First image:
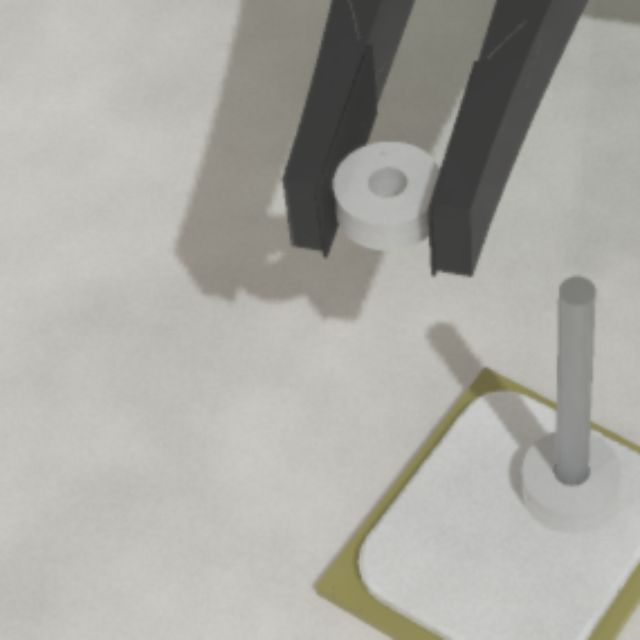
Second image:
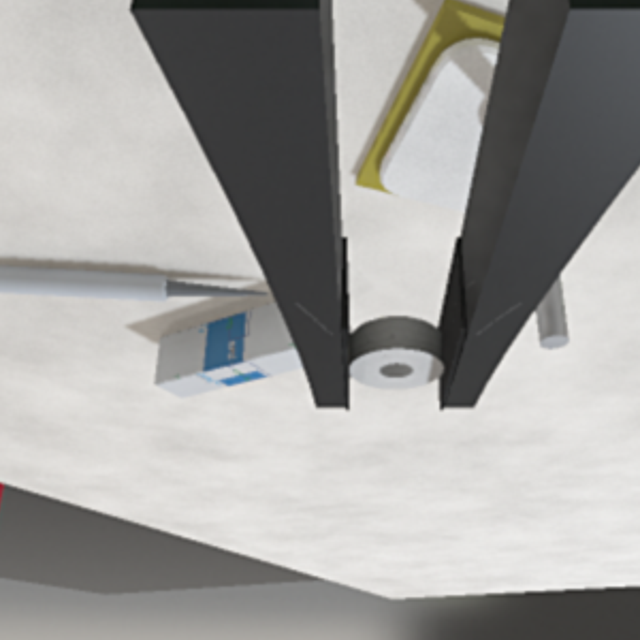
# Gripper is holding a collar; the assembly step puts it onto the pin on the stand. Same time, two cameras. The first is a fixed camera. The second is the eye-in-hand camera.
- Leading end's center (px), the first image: (389, 209)
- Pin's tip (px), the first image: (577, 290)
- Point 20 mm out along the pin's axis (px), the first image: (579, 213)
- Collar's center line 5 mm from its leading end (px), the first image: (388, 190)
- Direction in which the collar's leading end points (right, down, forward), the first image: [0.06, 0.65, 0.75]
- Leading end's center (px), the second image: (395, 338)
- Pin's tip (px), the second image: (554, 342)
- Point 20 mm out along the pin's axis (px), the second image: (565, 431)
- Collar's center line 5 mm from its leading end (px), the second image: (396, 360)
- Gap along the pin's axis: 3.1 mm
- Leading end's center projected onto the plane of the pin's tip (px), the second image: (395, 324)
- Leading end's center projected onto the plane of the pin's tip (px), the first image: (390, 221)
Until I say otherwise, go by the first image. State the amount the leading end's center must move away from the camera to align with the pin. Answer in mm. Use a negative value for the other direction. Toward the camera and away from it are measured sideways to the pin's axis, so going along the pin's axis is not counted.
-15.8
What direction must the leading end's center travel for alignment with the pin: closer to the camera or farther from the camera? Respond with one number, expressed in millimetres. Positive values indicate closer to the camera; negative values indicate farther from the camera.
15.8
